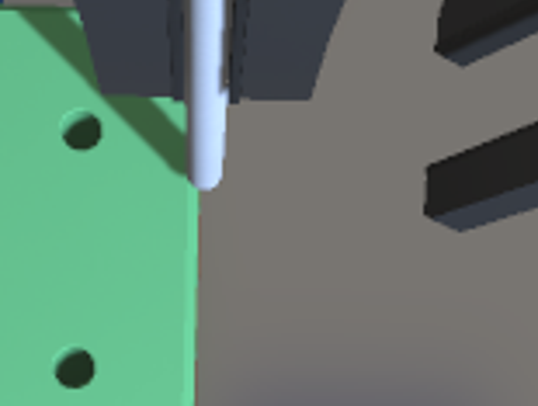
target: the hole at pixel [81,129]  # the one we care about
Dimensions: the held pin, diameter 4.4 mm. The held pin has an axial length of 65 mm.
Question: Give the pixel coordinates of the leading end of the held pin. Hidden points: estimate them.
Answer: (204, 173)
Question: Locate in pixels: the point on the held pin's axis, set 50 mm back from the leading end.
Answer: (207, 27)
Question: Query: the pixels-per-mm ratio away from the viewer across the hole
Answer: 7.8
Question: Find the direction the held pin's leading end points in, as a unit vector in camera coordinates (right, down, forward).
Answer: [-0.04, 0.10, 0.99]
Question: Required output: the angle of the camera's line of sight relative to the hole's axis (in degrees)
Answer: 17°
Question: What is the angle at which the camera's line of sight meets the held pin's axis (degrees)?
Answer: 15°
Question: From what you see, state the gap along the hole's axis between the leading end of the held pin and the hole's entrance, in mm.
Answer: 2.1 mm
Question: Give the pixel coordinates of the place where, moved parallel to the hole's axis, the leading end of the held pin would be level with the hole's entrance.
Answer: (203, 178)
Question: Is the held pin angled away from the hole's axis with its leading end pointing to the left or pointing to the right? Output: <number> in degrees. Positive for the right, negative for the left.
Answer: 0
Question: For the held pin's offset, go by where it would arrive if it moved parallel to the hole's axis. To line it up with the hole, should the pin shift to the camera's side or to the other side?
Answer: the other side
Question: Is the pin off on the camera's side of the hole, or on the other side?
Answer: the camera's side
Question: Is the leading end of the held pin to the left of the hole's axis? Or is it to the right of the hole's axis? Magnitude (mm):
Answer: Right, 14.5 mm
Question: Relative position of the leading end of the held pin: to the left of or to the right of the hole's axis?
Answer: Right
